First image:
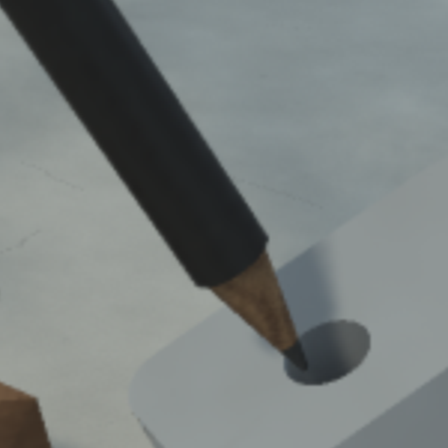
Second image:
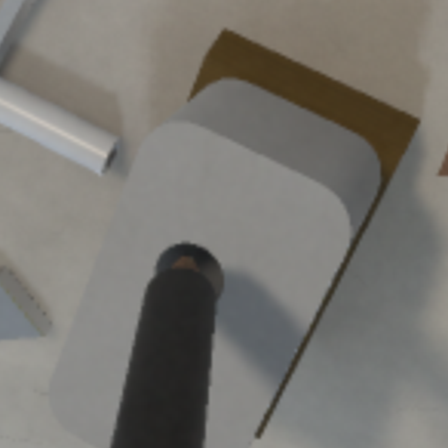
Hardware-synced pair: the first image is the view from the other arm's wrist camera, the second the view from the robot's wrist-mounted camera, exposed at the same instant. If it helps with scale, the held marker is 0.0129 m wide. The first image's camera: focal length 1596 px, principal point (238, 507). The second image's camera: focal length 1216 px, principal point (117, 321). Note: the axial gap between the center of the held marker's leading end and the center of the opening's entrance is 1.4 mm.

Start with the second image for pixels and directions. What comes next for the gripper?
Swing the held marker's back end 14° left, pivoting on its leading end. Move the held marker 5 mm toward the bottom of the picture. Then push it straight in.
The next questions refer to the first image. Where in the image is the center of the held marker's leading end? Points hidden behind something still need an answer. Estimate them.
(305, 368)
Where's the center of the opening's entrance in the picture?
(327, 352)
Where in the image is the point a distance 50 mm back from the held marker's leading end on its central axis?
(123, 102)
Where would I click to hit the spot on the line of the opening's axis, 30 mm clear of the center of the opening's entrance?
(259, 203)
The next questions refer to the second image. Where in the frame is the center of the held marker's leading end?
(187, 255)
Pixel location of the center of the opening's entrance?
(189, 277)
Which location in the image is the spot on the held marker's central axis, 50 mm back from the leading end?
(169, 373)
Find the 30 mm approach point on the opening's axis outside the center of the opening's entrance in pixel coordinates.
(139, 339)
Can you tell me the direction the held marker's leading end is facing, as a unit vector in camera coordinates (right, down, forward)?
[0.11, -0.41, 0.90]
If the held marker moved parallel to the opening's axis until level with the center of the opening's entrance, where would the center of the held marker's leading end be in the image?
(189, 253)
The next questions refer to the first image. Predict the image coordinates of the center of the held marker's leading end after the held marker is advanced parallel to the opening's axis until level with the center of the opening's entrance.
(308, 375)
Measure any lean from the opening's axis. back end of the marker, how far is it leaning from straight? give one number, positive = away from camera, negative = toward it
+11°
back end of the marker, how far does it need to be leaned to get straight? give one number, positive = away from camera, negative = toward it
-11°
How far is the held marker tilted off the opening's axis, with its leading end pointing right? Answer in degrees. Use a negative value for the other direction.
8
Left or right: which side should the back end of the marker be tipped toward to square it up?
Right
